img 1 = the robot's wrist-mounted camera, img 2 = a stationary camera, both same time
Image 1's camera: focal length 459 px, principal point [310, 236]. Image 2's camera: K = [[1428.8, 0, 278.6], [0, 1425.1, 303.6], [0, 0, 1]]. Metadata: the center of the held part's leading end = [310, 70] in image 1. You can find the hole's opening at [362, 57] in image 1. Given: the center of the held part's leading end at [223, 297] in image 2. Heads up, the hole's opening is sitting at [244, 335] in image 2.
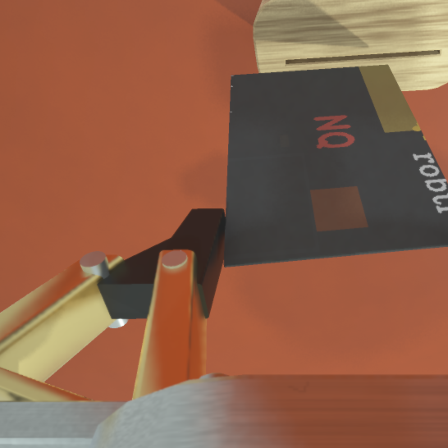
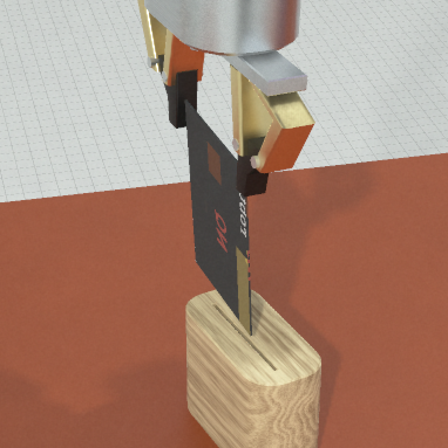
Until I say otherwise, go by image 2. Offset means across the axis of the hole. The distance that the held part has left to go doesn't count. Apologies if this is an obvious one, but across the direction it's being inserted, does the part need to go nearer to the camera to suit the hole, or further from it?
nearer
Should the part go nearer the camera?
Yes
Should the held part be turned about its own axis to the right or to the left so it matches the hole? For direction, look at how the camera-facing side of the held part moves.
Right
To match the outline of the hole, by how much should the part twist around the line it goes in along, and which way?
Anticlockwise, 2°.
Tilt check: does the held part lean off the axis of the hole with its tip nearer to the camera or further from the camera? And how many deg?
8° further
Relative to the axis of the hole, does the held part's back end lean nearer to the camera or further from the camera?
Nearer
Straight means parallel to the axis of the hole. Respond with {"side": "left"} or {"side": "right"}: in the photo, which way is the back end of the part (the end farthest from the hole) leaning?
{"side": "left"}
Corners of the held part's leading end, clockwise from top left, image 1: [235, 74], [384, 64], [383, 66], [235, 77]
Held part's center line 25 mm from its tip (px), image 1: [318, 107]
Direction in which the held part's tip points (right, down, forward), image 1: [-0.10, -0.71, 0.70]
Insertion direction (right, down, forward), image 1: [0.01, -0.64, 0.77]
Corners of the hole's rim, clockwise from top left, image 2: [213, 305], [216, 304], [276, 367], [273, 368]
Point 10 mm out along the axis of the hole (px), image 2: [244, 316]
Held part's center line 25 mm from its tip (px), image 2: [220, 253]
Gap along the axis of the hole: 8.6 mm
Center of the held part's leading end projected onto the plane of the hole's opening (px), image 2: [223, 314]
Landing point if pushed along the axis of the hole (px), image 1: [310, 62]
